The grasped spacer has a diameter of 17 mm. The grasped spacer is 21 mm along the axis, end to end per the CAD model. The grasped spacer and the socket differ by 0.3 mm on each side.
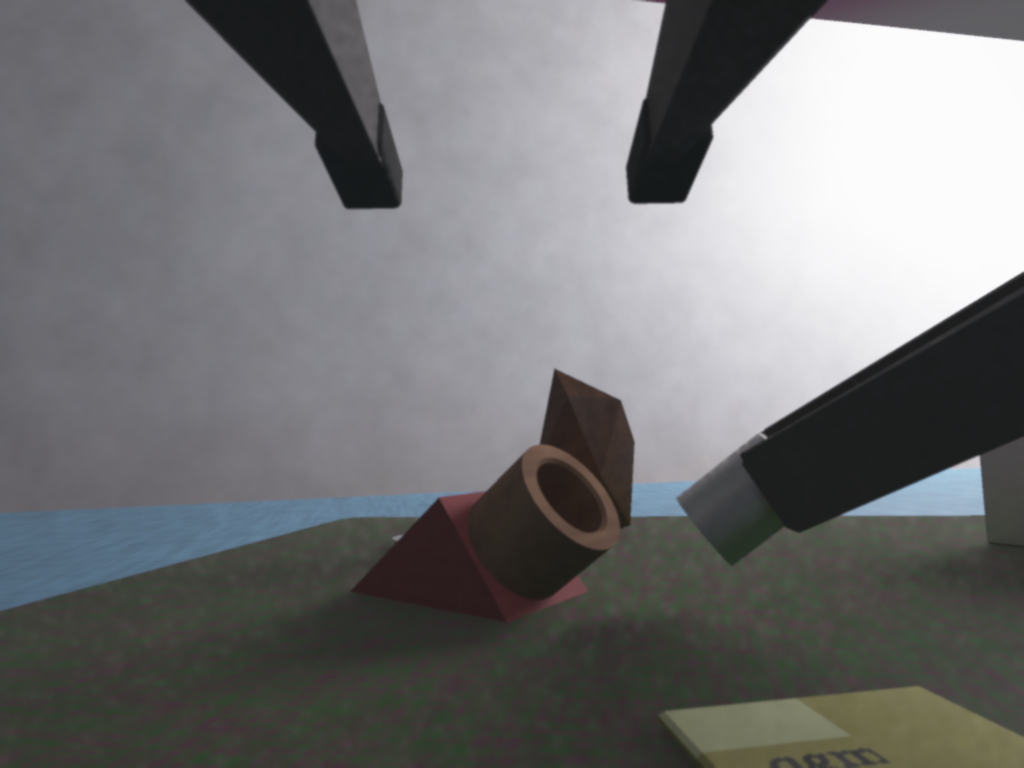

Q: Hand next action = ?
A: Swing the grasped spacer's rear end 19° towards the camera, pivoting on its leading end. Move the grasped spacer 22.2 mm up in the image and 11.3 mm towards the camera. Then guide it straight in.
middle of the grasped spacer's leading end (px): (703, 531)
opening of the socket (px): (572, 494)
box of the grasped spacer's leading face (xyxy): [676, 497, 732, 566]
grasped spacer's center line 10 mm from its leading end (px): (743, 500)
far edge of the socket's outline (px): (589, 484)

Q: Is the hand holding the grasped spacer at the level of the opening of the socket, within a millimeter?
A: no
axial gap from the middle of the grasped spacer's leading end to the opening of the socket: 11.9 mm
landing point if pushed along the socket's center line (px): (662, 562)
